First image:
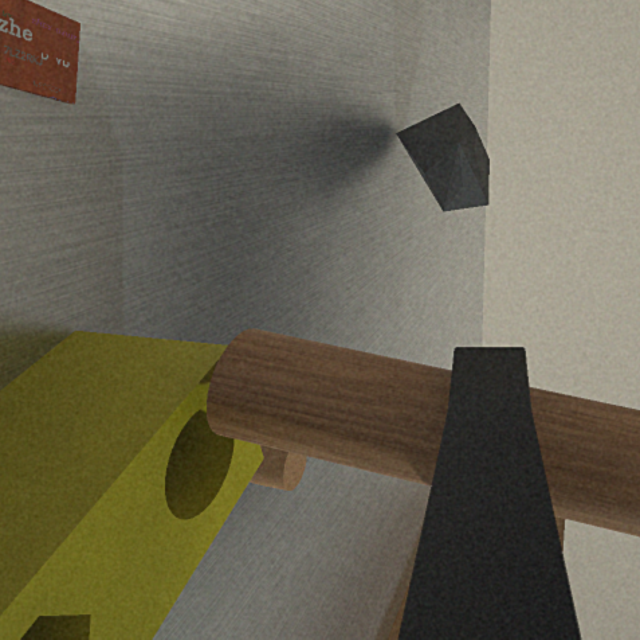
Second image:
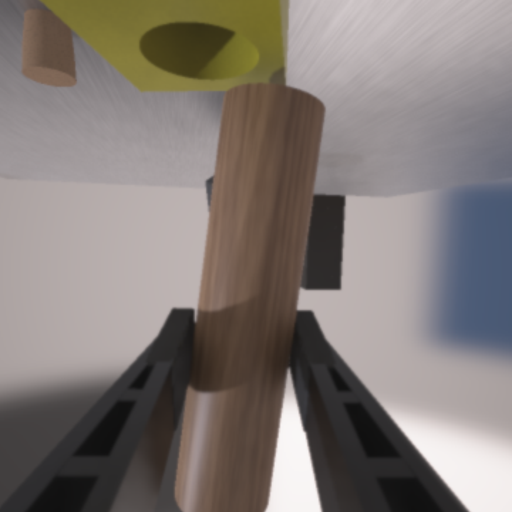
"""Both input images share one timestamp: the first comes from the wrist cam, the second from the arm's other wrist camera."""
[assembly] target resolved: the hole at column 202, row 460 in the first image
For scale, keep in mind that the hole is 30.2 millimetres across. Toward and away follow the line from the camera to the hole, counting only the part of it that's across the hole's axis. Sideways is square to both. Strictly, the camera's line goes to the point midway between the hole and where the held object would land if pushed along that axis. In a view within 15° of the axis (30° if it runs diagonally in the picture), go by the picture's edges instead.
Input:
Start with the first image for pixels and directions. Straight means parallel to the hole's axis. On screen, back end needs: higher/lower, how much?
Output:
Higher, 6°
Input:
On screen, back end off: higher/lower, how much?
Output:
Lower, 6°
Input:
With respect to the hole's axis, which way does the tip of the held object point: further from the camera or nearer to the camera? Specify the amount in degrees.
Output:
nearer, 3 deg
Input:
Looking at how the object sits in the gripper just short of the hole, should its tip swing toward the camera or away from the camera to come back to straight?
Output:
Its tip should swing 3° away from the camera.
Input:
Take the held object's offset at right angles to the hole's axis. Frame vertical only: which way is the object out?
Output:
Toward the top
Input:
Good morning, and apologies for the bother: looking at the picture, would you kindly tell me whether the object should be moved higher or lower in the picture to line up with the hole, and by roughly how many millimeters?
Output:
Lower, by 21.7 mm
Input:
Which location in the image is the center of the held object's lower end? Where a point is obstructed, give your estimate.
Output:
(240, 380)
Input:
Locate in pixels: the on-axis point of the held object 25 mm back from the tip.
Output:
(323, 399)
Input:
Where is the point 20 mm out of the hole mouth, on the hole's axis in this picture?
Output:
(269, 468)
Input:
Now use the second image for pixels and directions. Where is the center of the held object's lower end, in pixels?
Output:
(274, 106)
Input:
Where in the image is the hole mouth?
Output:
(200, 55)
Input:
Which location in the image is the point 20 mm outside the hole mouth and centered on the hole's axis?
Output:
(199, 135)
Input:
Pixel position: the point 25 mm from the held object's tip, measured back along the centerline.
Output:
(262, 193)
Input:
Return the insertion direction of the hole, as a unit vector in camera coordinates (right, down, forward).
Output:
[0.03, -0.99, -0.10]
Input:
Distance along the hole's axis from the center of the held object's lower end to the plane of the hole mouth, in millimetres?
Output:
8.6 mm
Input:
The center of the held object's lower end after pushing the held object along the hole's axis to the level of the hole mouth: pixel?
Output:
(275, 75)
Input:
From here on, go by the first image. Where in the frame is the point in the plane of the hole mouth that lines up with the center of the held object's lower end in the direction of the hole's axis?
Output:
(212, 377)
